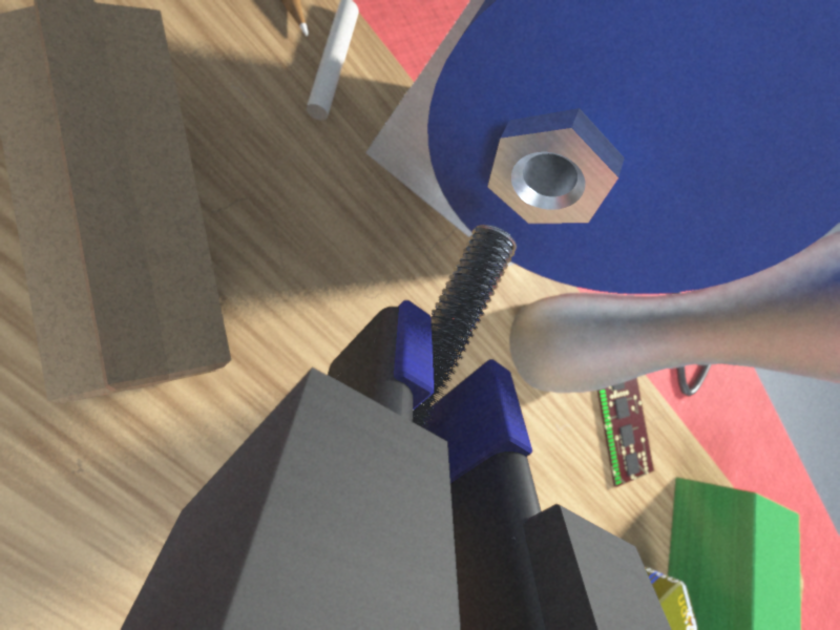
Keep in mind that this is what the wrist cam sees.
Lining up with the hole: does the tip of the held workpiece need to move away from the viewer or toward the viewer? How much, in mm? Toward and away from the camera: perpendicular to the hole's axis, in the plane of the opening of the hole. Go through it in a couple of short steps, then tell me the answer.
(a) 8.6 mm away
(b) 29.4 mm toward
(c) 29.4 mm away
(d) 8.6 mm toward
Tip at [495, 238], hole at [546, 182]
Gap along the axis ≈ 10.2 mm
Pushed straight in, it lands at [511, 202]
Its miss has a component of 30.8 px away from the viewer
Scale that way ≈ 3.58 px/mm
Offset = 30.8 / 3.58 = 8.6 mm
Final answer: d

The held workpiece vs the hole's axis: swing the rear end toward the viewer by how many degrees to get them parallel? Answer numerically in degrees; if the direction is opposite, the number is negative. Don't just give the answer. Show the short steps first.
If it were straight, the held workpiece would be seen about 53° from end-on
It's seen about 64° from end-on
Its rear end leans 64 - 53 = 11° away from the viewer, so its tip points toward the viewer
Final answer: 11

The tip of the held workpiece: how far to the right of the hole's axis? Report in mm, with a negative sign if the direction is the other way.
-5.1

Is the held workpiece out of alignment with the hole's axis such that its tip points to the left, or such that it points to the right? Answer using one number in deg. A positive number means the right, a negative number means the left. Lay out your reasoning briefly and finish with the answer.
Tip at [495, 238]
20 mm back along its center line: [453, 321]
If it were straight, that would be at [460, 318]
The difference has a component of 5.4 px to the left
At about 5.18 px/mm, that's 5.4 / 5.18 = 1.0 mm
Its rear end leans asin(1.0 / 20) = 3° that way, so its tip points to the right
Final answer: 3
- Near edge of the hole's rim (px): [556, 162]
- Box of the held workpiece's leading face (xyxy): [474, 223, 517, 251]
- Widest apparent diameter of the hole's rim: 56 px
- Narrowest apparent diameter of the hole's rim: 42 px
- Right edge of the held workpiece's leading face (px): [516, 247]
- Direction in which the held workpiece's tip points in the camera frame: [0.46, -0.87, 0.20]
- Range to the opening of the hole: 8.4 cm
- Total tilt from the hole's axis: 11°
